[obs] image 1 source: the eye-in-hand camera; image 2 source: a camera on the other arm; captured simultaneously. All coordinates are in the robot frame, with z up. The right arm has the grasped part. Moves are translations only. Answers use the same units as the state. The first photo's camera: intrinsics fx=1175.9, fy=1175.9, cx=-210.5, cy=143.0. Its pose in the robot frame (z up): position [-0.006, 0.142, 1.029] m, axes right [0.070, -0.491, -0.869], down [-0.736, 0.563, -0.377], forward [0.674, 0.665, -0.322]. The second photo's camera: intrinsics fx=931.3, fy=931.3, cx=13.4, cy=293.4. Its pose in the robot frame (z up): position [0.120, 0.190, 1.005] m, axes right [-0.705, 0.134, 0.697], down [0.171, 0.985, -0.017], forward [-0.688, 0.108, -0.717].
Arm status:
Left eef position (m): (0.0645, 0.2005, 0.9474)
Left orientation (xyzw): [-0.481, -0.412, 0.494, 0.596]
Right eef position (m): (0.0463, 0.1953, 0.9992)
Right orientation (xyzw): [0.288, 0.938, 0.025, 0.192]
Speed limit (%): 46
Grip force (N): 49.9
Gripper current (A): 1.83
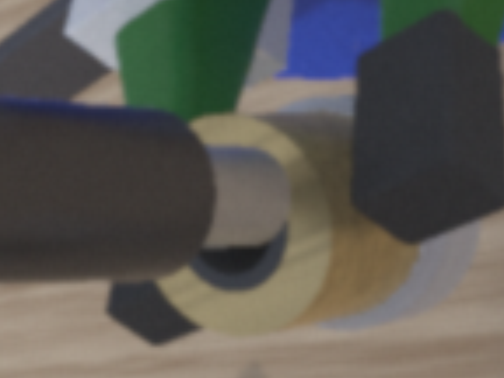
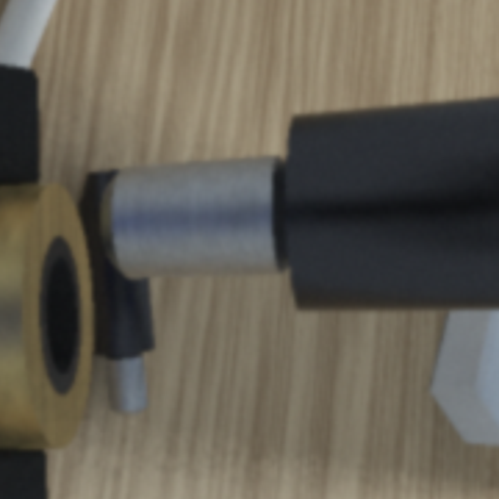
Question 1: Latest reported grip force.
49.9 N
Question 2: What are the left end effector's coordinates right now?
(0.0645, 0.2005, 0.9474)
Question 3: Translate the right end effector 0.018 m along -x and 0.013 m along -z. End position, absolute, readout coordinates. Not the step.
(0.0283, 0.1953, 0.9862)
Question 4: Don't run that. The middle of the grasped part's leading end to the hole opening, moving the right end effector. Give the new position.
(0.0493, 0.2021, 0.9953)
